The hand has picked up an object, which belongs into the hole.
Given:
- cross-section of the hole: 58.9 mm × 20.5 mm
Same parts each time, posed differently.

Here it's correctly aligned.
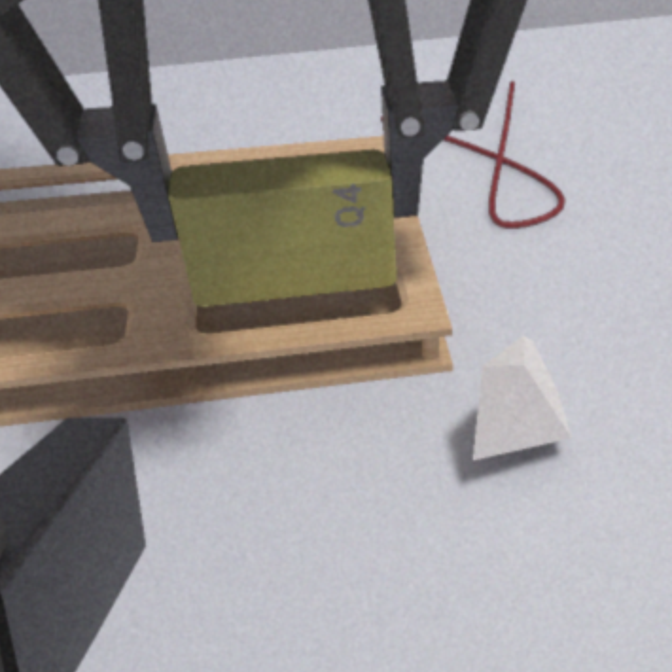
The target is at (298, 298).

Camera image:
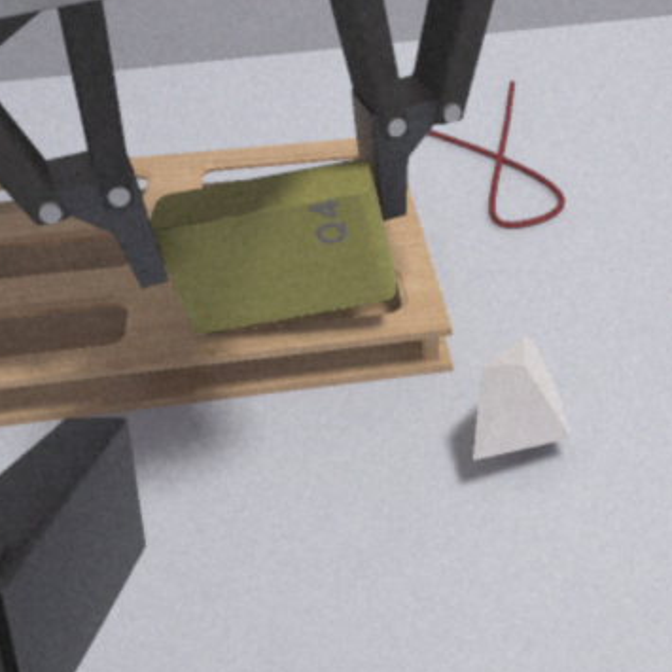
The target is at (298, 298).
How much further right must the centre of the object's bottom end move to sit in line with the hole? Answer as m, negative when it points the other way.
0.0008

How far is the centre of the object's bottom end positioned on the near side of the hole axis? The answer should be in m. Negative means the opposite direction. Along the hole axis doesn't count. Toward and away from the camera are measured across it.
0.0094

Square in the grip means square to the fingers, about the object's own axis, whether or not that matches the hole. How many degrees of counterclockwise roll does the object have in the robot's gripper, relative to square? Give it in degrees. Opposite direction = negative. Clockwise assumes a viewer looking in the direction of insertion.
-20

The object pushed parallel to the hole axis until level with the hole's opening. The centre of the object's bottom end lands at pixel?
(298, 318)

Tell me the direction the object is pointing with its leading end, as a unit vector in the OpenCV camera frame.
[0.16, 0.74, 0.66]

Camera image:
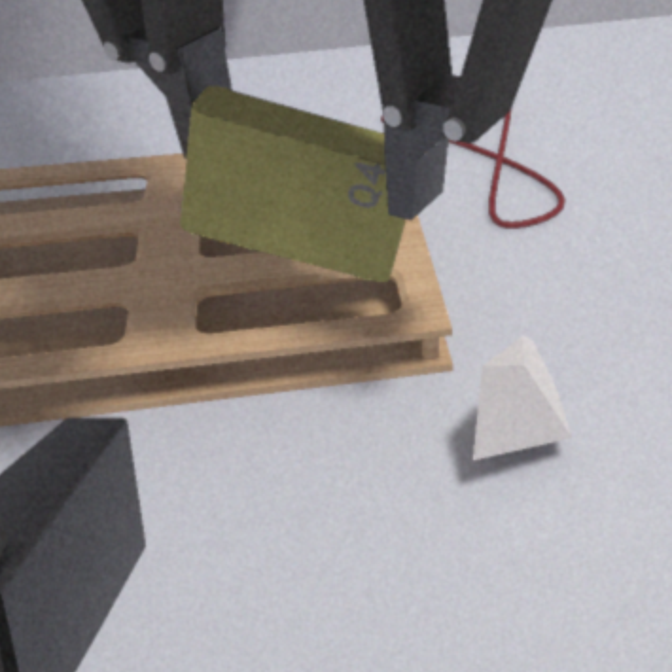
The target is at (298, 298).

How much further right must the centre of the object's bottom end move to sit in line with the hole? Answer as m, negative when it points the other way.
-0.0001

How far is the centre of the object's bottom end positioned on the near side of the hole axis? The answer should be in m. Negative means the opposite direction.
0.0044

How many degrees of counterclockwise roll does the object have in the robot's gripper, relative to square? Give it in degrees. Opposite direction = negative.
26

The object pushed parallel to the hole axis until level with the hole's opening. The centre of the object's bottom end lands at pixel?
(299, 307)

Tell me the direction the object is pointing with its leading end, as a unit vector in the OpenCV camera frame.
[-0.27, 0.75, 0.60]

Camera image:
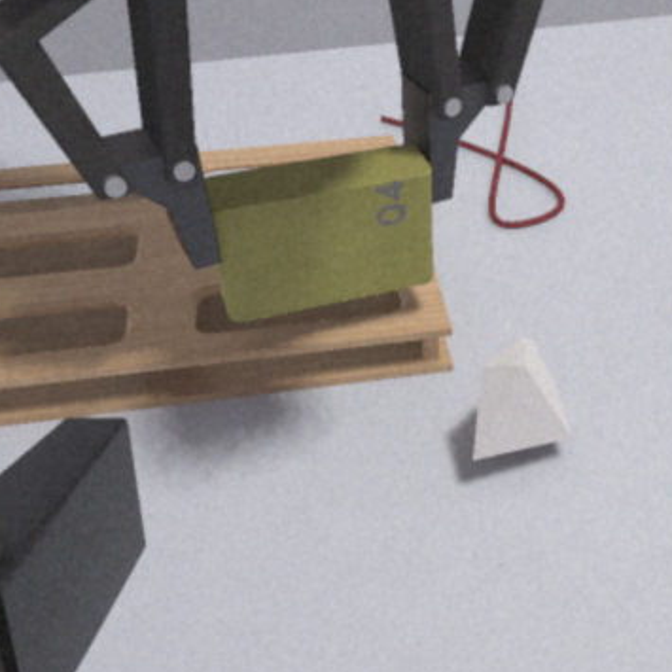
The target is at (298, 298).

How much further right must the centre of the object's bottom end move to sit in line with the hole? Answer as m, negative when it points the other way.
-0.0090

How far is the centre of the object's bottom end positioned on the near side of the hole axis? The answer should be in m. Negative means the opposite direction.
0.0106

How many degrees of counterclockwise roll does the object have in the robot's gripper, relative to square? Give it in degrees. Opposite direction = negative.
-9

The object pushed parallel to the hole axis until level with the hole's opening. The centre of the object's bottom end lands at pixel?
(332, 316)

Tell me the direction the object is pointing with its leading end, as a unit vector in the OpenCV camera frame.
[0.00, 0.76, 0.65]
